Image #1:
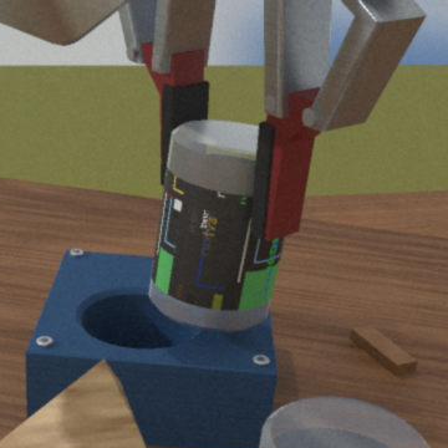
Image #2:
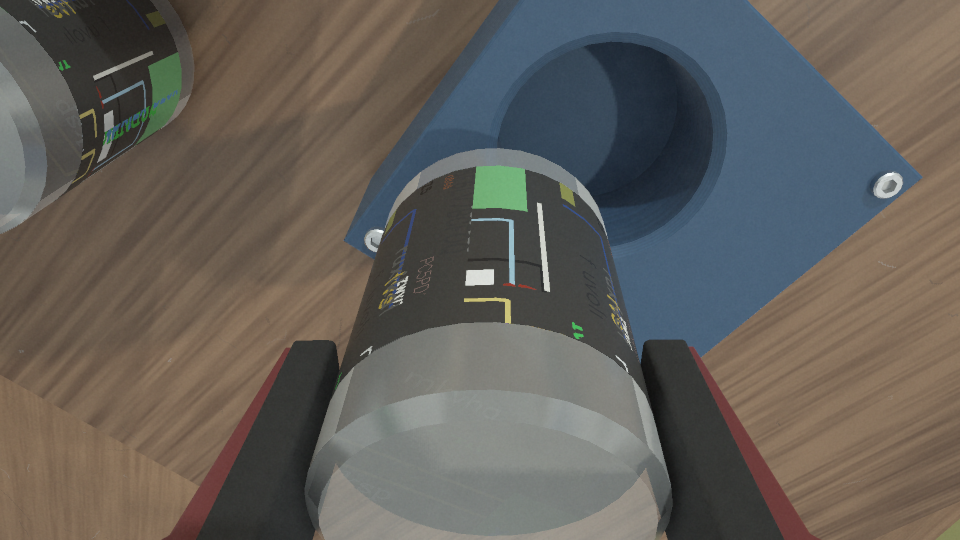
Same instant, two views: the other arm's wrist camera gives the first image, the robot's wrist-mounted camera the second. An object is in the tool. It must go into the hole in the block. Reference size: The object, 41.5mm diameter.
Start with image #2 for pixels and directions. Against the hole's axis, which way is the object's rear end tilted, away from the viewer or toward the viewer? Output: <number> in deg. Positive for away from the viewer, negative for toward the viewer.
+4
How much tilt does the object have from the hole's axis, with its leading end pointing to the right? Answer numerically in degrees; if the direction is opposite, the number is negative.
+2
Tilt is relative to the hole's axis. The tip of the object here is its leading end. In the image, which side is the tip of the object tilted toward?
Right
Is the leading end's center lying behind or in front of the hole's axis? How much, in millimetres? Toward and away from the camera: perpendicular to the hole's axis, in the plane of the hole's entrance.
Behind, 7.9 mm
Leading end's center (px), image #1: (207, 305)
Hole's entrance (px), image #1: (140, 316)
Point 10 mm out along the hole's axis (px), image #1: (141, 291)
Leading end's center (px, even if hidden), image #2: (495, 244)
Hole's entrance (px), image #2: (605, 158)
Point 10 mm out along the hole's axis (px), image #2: (614, 178)
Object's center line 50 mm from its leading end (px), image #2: (488, 467)
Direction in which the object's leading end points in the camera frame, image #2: [0.02, -0.58, 0.82]
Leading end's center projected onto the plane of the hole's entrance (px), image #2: (494, 217)
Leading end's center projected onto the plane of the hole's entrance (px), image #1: (204, 333)
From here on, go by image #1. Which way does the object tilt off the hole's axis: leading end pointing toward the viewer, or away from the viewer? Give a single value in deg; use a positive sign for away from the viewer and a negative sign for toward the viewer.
-2
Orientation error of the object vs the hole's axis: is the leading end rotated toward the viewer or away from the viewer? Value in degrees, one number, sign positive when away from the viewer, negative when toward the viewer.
-2
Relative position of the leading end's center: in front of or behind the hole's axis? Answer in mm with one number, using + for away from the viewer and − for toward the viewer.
-9.3
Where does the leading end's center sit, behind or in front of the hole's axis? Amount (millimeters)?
In front, 9.3 mm
